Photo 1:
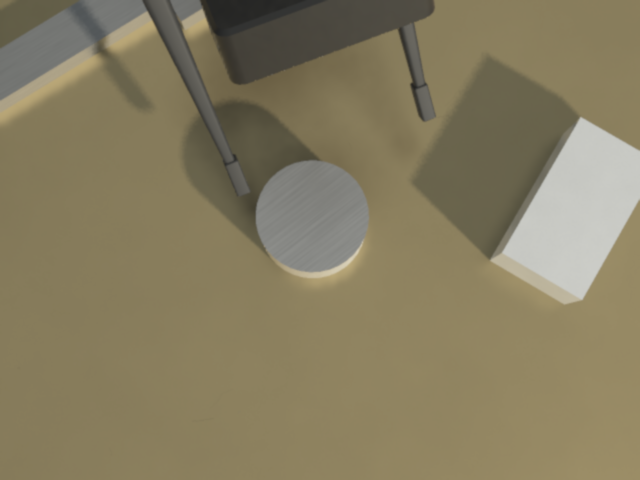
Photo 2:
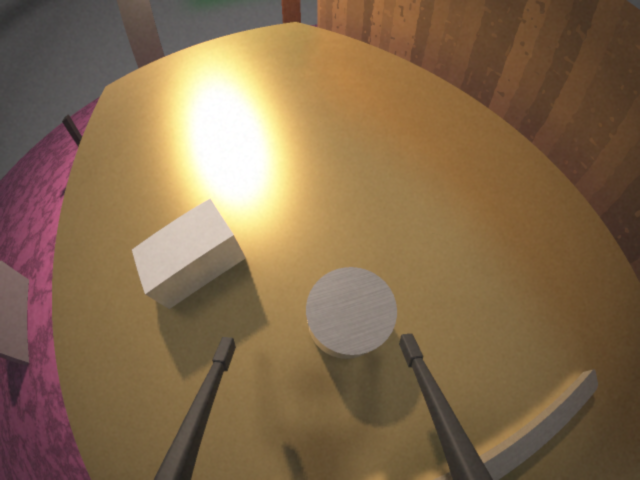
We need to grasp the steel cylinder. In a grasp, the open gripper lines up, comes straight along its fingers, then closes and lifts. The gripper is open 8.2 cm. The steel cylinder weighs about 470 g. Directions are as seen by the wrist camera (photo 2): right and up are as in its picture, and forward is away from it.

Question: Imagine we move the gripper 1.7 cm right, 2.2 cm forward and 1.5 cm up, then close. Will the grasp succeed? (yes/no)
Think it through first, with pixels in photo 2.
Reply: Open fingertips: [274, 304] and [416, 299]
Their height above the table: 2.9 cm
Way in: clear.
The fingers overlap it by 0.4 cm from their tips.
Width at the pads: 5.0 cm
Once gripped, the pads press on it head-on.
Weight: about 470 g
Center of mass: [349, 315]
The pads can hold that.
Answer: yes

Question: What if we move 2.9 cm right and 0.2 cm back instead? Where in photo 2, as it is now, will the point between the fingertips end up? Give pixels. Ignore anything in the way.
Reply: [377, 344]
